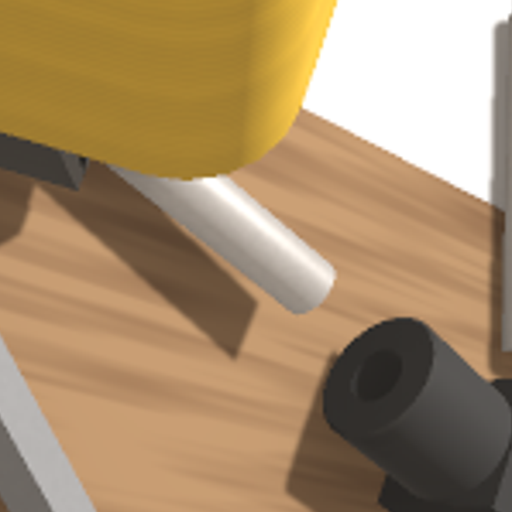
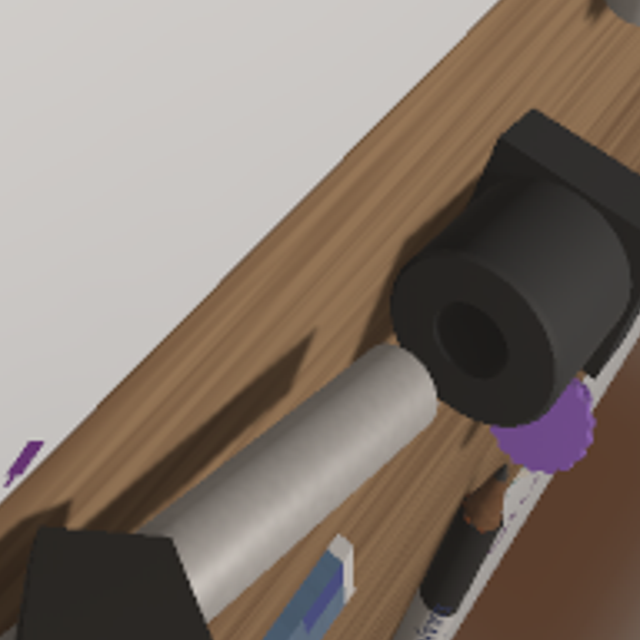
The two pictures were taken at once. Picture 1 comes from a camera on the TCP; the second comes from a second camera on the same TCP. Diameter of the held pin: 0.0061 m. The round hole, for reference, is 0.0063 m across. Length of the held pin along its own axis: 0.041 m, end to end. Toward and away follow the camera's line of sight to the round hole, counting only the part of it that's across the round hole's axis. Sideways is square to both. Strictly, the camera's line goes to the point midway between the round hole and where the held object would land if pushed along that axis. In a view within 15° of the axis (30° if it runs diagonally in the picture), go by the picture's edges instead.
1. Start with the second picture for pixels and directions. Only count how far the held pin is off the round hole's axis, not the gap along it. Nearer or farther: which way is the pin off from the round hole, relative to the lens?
Nearer

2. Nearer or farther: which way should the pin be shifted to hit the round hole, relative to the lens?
Farther

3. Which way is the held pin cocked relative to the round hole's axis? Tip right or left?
right

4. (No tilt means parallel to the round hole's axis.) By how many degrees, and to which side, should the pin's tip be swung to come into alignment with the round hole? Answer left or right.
4 degrees, left
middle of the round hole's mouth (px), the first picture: [376, 375]
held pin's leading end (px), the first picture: [310, 288]
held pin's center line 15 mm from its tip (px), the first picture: [206, 202]
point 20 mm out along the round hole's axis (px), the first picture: [256, 271]
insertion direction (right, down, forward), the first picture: [0.65, 0.43, 0.62]
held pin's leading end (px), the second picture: [399, 386]
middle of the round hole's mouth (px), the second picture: [470, 340]
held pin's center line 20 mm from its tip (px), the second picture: [220, 535]
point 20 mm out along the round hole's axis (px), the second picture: [337, 484]
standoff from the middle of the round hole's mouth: 12.1 mm
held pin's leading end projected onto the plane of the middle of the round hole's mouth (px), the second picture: [475, 306]
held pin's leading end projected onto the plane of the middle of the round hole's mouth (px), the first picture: [380, 350]
